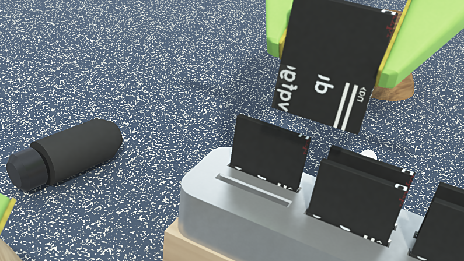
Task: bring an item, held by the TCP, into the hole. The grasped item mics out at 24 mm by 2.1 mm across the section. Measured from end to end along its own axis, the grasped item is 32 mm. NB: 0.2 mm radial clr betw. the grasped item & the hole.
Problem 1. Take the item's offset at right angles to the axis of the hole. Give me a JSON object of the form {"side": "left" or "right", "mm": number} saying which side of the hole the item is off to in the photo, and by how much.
{"side": "right", "mm": 13.1}
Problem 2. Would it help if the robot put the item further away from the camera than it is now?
Yes
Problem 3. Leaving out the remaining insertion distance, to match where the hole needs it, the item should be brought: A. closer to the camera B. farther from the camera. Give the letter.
B
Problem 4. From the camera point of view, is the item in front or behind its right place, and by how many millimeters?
In front, 5.7 mm
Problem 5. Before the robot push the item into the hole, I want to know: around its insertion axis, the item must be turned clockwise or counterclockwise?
Clockwise
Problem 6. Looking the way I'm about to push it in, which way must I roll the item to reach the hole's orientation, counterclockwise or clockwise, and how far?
Clockwise, 3°.
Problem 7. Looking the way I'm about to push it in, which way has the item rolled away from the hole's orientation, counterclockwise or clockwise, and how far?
Counterclockwise, 3°.
